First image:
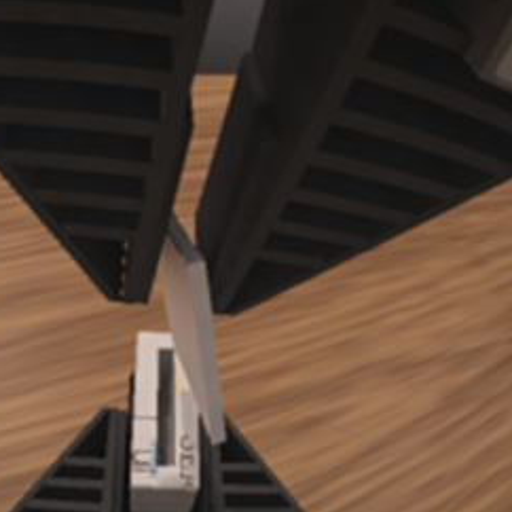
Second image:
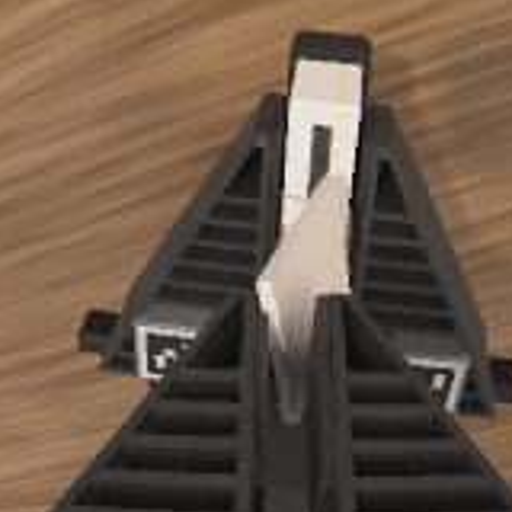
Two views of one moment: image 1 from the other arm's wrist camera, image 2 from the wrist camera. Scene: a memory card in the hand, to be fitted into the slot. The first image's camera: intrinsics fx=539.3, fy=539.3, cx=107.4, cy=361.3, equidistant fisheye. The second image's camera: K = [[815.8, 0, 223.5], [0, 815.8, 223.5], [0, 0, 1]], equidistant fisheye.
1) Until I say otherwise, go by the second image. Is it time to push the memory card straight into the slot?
Not yet. Swing the memory card's back end 12.1° right and 10.9° farther from the camera, pivoting on its leading end. Twist it 14.5° clockwise, as seen from its back end. Move the memory card 5 mm left and 3 mm closer to the camera. Then push it straight in.
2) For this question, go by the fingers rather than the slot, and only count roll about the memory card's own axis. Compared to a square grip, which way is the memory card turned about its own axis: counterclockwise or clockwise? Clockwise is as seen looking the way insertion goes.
Counterclockwise
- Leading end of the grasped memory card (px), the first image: (197, 389)
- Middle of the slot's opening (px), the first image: (166, 403)
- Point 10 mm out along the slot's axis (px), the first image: (169, 372)
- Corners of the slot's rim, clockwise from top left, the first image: (157, 347), (174, 348), (175, 466), (155, 465)
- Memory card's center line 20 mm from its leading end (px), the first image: (181, 291)
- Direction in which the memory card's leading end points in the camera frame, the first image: [0.22, 0.72, 0.66]
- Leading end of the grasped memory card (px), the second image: (338, 242)
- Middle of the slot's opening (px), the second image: (317, 185)
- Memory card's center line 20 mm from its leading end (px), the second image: (303, 309)
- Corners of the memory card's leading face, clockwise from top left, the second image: (322, 177), (335, 177), (352, 303), (340, 303)
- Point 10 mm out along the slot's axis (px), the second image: (312, 223)
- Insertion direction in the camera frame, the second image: [0.17, -0.65, 0.74]
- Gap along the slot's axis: 10 mm
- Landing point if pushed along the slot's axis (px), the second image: (341, 203)
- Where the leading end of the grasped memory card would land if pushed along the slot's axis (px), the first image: (190, 420)
